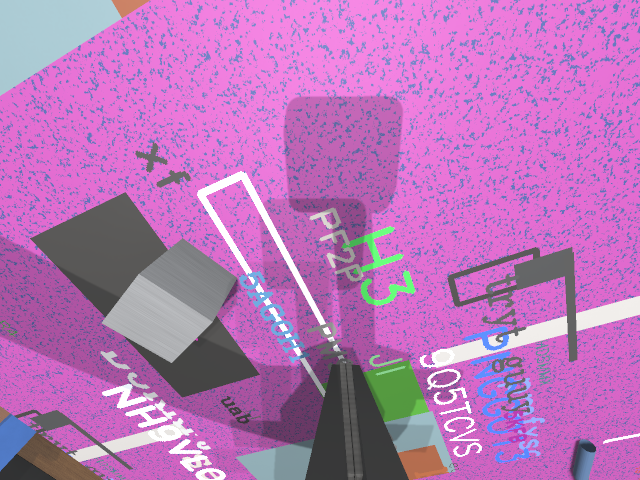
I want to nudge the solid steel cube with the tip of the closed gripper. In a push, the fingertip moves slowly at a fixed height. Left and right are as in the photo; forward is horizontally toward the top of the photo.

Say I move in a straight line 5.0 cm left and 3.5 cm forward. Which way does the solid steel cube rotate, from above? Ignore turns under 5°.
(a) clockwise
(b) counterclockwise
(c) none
b

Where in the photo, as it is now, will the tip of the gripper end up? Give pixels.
(208, 304)

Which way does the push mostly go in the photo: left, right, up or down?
left
